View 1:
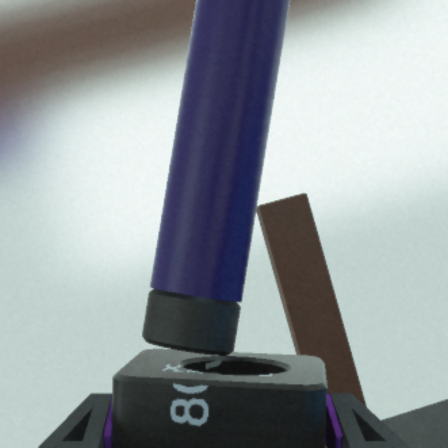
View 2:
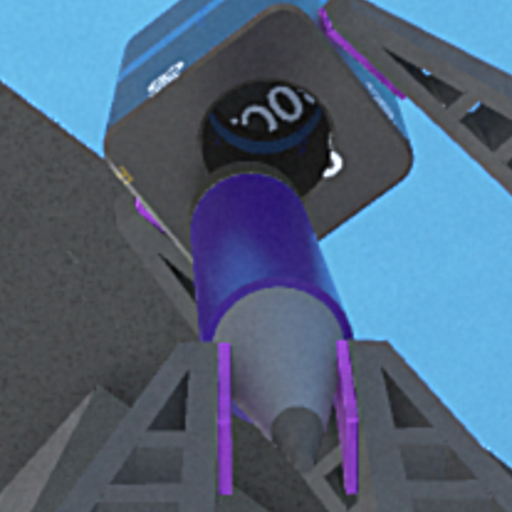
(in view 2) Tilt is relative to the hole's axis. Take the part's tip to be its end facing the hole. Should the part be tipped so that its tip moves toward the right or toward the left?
Its tip should move toward the right.
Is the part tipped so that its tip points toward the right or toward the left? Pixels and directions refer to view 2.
Its tip points toward the left.
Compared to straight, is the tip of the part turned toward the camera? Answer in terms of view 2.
No
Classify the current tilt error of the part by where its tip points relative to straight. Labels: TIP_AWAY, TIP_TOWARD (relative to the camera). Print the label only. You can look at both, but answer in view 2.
TIP_AWAY
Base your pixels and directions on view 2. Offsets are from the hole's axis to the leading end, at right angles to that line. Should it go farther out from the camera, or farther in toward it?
Farther in toward the camera, 10.6 mm.
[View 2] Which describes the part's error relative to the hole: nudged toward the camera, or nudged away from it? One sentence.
It's nudged away from the camera.
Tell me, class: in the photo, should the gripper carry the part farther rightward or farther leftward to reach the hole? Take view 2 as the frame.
It should carry it farther rightward.
